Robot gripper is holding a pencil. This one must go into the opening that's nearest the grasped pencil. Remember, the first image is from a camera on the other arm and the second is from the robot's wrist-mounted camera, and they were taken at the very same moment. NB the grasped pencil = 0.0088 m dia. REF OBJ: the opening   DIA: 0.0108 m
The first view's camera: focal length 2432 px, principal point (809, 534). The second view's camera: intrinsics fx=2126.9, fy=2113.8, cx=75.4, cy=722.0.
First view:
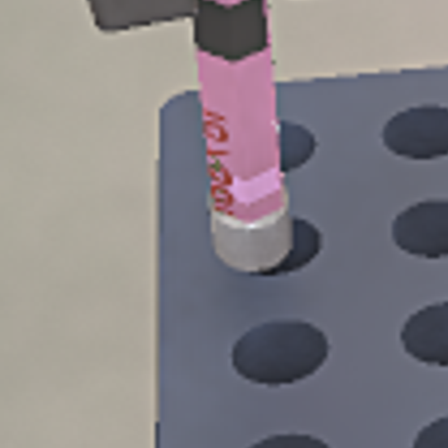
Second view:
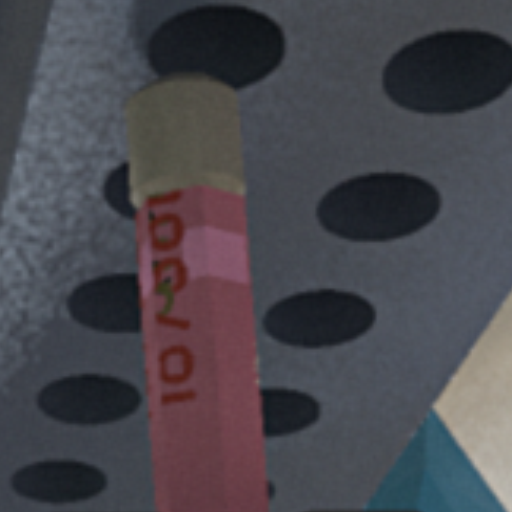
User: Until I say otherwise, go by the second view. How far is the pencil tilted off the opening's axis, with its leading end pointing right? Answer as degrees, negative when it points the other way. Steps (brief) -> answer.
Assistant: Leading end at (180, 92)
30 mm back along its center line: (208, 463)
If it were straight, that would be at (192, 433)
The difference has a component of 14.7 px right
At about 13.42 px/mm, that's 14.7 / 13.42 = 1.1 mm
Its rear end leans asin(1.1 / 30) = 2° that way, so its leading end points left
Answer: -2

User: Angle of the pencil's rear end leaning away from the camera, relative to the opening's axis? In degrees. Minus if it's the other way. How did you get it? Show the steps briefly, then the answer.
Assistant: If it were straight, the pencil would be seen about 54° from end-on
It's seen about 66° from end-on
Its rear end leans 66 - 54 = 12° away from the camera, so its leading end points towards the camera
Answer: +12

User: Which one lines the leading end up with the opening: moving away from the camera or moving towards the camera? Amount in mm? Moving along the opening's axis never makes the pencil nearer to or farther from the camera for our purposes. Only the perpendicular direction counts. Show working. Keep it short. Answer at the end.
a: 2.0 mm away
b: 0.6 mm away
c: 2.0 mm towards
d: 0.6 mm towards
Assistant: The second view: leading end at (180, 92), opening at (216, 50)
The first view: leading end at (252, 246), opening at (275, 245)
Let g be the gap along the axis, d the offset away from the second view's camera, and s the offset to the right in the second view
s ≈ -2.9 mm
In the second view it looks 3.0 mm out along the axis: 0.79 g + 0.61 d + 0.01 s = 3.0
In the first view it looks 0.3 mm out along the axis: 0.78 g - 0.62 d + 0.1 s = 0.3
Solving: g = 2.3 mm, d = 2.0 mm
Answer: c
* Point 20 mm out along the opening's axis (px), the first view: (248, 106)
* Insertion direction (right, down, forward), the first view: [-0.01, 0.69, 0.72]
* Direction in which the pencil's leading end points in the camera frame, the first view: [-0.13, 0.54, 0.83]
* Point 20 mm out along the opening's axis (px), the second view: (225, 272)
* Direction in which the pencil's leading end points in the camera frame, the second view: [-0.06, -0.99, 0.13]
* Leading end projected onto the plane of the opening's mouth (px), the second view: (179, 68)
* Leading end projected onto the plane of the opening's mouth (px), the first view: (255, 261)
